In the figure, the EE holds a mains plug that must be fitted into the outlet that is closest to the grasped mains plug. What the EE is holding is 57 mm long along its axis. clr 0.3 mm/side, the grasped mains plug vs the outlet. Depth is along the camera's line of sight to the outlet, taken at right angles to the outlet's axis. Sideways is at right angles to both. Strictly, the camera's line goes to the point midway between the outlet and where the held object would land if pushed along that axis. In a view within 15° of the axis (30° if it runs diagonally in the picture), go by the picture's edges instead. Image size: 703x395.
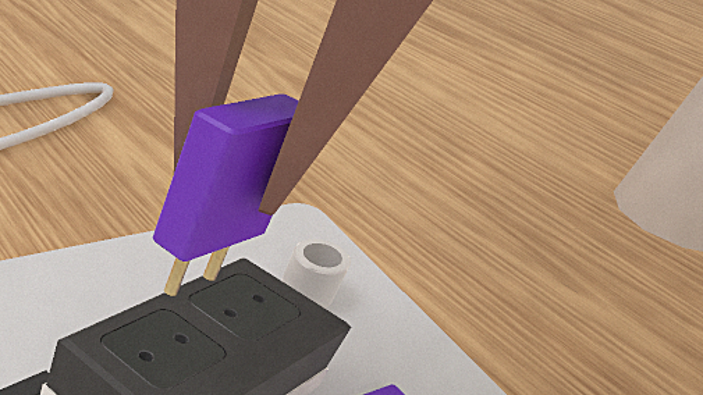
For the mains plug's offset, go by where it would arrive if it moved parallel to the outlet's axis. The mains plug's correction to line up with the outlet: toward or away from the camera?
Away
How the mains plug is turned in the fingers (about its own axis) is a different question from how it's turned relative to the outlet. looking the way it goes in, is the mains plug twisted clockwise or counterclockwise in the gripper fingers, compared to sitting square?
clockwise
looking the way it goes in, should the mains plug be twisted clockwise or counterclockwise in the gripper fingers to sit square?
counterclockwise
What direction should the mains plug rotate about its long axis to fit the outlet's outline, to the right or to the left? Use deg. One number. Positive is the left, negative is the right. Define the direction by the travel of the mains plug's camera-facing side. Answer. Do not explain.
-2.8
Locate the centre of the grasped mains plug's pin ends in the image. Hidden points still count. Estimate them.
(189, 285)
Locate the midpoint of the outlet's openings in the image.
(164, 346)
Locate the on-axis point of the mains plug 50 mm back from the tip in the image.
(249, 136)
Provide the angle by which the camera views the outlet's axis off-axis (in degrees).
53.5 degrees
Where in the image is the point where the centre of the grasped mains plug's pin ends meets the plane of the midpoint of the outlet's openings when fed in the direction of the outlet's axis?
(163, 350)
